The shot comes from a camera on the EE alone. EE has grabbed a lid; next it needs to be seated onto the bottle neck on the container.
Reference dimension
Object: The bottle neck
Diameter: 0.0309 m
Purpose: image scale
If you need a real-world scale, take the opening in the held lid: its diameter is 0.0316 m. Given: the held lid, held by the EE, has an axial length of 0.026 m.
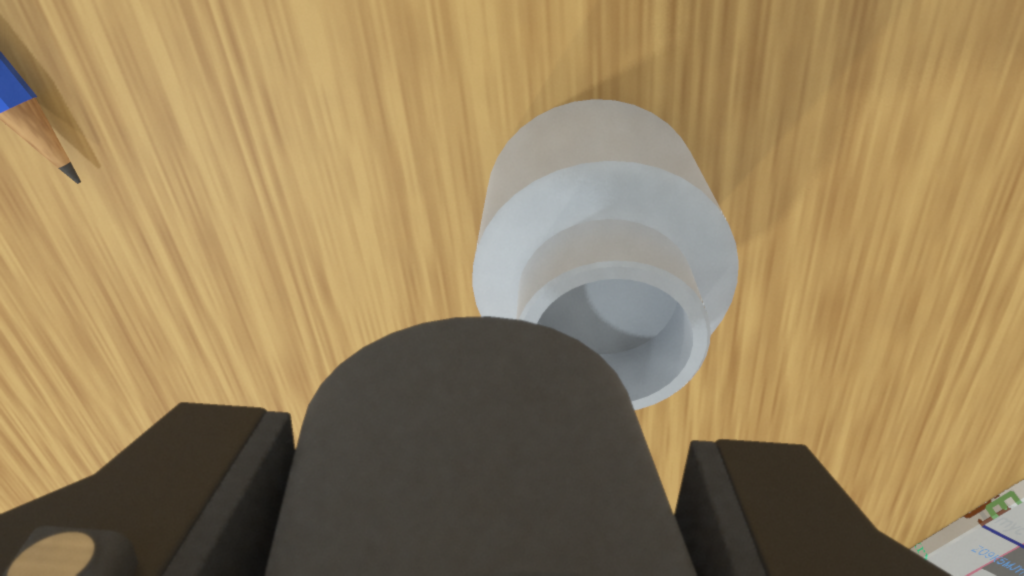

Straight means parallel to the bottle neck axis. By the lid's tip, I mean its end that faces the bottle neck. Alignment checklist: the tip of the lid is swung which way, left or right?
left

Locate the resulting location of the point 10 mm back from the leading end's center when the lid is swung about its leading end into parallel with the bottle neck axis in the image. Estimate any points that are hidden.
[461, 527]

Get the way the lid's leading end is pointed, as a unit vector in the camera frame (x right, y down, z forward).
[-0.10, -0.54, 0.84]

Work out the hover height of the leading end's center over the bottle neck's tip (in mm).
30.5 mm

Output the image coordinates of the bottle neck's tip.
[611, 345]

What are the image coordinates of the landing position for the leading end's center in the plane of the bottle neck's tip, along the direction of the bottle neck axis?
[491, 292]

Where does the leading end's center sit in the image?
[471, 447]

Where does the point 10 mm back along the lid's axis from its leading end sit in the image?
[476, 526]

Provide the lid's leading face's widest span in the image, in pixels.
333 px

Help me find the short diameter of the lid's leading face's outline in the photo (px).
231 px

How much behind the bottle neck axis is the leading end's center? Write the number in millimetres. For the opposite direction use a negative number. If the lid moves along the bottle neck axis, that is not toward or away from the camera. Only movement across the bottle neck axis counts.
-10.5

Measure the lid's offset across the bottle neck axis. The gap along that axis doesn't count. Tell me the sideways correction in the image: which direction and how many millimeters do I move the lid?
Right, 18.5 mm

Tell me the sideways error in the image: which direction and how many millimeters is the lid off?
Left, 18.5 mm
